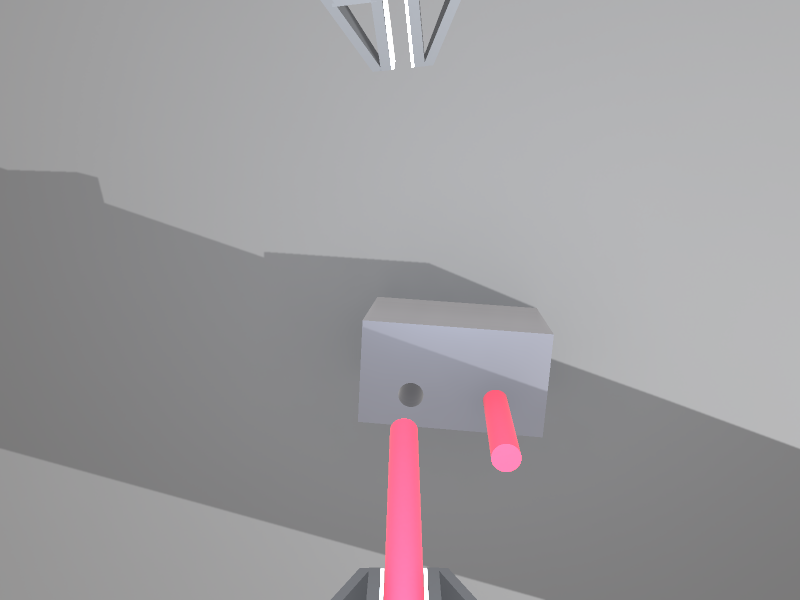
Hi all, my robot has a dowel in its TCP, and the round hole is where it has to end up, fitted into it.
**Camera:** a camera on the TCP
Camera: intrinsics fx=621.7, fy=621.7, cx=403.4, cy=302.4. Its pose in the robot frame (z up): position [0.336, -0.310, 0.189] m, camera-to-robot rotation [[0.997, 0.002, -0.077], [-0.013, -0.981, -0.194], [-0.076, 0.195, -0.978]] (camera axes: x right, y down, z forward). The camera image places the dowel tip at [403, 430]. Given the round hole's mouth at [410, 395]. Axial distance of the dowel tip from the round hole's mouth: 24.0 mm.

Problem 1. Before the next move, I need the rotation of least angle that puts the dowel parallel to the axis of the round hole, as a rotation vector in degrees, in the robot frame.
[-10, -4, 0]
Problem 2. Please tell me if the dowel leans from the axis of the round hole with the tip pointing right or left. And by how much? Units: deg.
left, 6 degrees
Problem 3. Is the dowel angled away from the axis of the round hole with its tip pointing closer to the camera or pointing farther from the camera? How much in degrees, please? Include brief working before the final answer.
Tip at [403, 430]
30 mm back along its center line: [403, 522]
If it were straight, that would be at [391, 496]
The difference has a component of 24.1 px farther from the camera
At about 5.04 px/mm, that's 24.1 / 5.04 = 4.8 mm
Its rear end leans asin(4.8 / 30) = 9° that way, so its tip points closer to the camera
Final answer: closer, 9 degrees
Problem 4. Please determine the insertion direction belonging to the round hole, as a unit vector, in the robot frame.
[0.00, 0.00, -1.00]
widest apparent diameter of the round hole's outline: 25 px
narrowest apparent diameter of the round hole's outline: 24 px
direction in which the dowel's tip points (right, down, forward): [0.00, -0.36, 0.93]
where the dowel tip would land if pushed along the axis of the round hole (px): [410, 394]
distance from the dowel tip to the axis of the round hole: 0.1 mm
